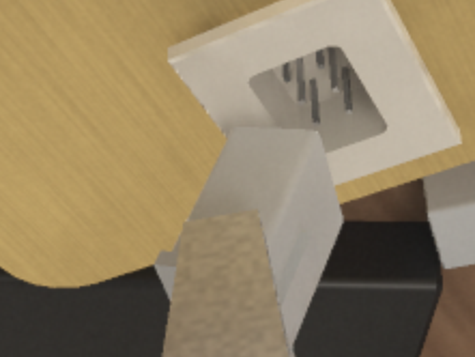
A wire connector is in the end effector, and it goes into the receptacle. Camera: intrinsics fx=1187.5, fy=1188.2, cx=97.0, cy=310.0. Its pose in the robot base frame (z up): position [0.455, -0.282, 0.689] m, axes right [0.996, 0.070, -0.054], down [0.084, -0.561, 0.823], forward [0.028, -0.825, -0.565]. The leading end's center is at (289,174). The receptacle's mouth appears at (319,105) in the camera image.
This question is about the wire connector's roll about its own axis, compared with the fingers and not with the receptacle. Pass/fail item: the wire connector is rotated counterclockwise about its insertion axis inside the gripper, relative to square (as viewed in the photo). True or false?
True
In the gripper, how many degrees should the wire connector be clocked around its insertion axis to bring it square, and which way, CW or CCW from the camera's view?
5° CW
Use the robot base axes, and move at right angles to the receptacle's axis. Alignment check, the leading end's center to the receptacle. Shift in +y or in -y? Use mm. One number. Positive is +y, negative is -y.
4.9
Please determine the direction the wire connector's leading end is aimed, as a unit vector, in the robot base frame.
[0.35, 0.06, -0.94]
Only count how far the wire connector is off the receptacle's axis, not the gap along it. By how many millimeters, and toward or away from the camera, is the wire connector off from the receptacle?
4.1 mm away from the camera.
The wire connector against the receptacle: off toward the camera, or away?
away
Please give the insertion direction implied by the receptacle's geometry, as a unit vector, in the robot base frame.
[0.00, 0.00, -1.00]
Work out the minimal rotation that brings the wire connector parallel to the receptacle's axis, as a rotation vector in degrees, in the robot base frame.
[-3, 20, 0]
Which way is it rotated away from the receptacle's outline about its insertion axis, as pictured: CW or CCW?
CW
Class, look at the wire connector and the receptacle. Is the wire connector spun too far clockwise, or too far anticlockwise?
clockwise
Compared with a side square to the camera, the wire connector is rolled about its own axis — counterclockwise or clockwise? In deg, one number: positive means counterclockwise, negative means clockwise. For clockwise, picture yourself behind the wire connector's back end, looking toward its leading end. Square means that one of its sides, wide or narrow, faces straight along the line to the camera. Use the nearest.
29
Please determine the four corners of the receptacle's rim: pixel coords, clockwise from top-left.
(244,79), (338,42), (390,130), (302,161)
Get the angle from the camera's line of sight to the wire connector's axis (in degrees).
51°
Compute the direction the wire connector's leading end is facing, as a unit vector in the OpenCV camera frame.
[0.40, -0.77, 0.49]
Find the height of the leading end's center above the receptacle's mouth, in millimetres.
6.8 mm
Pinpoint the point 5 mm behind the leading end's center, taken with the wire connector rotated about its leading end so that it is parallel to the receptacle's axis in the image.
(290,207)
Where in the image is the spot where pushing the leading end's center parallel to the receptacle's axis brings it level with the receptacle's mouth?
(287,132)
